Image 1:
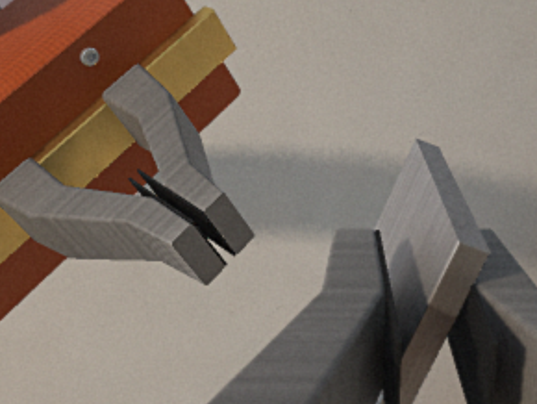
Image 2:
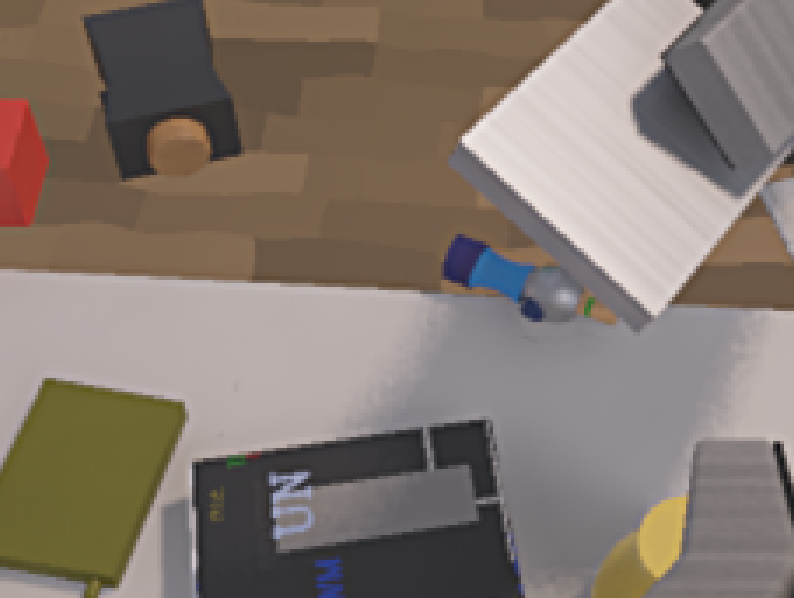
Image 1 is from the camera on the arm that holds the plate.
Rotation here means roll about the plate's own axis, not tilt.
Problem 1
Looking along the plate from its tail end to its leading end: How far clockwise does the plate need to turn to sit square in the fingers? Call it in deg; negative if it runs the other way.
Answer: -21
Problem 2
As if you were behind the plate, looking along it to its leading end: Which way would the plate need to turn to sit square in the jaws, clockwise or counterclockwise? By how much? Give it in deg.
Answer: 21 deg counterclockwise
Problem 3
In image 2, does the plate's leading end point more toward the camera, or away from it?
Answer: toward
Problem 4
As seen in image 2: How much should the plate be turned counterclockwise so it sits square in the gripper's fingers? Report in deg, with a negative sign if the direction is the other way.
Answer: -21
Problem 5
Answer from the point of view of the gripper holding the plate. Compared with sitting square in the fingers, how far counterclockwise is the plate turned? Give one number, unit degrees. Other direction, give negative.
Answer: -21
